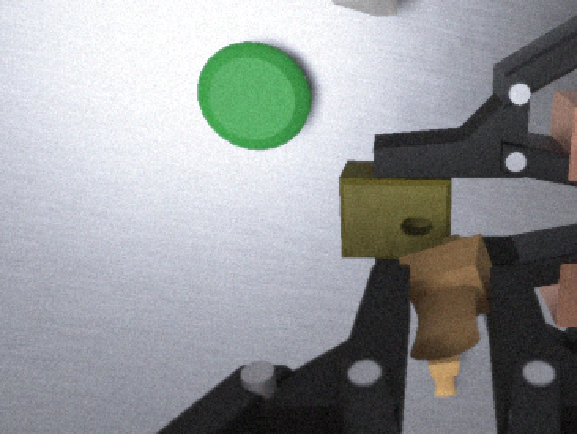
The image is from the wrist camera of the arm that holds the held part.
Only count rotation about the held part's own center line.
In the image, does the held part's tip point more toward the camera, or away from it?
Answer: away
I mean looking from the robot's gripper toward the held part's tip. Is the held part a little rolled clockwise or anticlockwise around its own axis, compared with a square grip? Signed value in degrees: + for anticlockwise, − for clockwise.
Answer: +21
